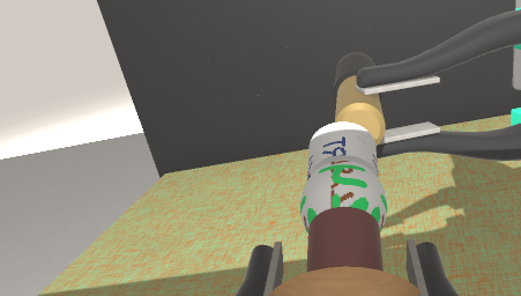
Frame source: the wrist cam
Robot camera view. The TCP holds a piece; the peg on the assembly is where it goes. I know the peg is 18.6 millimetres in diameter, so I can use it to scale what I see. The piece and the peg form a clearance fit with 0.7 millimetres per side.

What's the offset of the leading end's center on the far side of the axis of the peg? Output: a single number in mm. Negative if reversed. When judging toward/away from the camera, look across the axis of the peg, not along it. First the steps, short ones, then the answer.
Leading end at (342, 148), peg at (359, 129)
Gap along the axis ≈ 4.4 mm
Pushed straight on, it lands at (342, 144)
Its miss has a component of 15.2 px away from the camera
Scale that way ≈ 2.66 px/mm
Offset = 15.2 / 2.66 = 5.7 mm
=> 5.7
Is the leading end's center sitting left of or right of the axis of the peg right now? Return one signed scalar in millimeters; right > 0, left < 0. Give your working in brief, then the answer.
Leading end at (342, 148), peg at (359, 129)
Gap along the axis ≈ 4.4 mm
Pushed straight on, it lands at (342, 144)
Its miss has a component of 17.4 px left
Scale that way ≈ 2.76 px/mm
Offset = 17.4 / 2.76 = 6.3 mm
=> -6.3
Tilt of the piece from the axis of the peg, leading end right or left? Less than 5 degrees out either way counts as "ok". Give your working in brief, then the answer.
Leading end at (342, 148)
50 mm back along its center line: (344, 257)
If it were straight, that would be at (340, 205)
The difference has a component of 3.1 px right
At about 3.56 px/mm, that's 3.1 / 3.56 = 0.9 mm
Its tail end leans asin(0.9 / 50) = 1° that way, so its leading end points left
=> ok
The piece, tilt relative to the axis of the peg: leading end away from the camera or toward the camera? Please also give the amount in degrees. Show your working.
If it were straight, the piece would be seen about 18° from end-on
It's seen about 39° from end-on
Its tail end leans 39 - 18 = 21° away from the camera, so its leading end points toward the camera
=> toward, 21 degrees
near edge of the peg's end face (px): (359, 109)
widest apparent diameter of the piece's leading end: 66 px
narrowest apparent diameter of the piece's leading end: 51 px
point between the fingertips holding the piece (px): (344, 254)
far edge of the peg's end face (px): (359, 148)
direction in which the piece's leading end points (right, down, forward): [0.00, -0.68, 0.74]
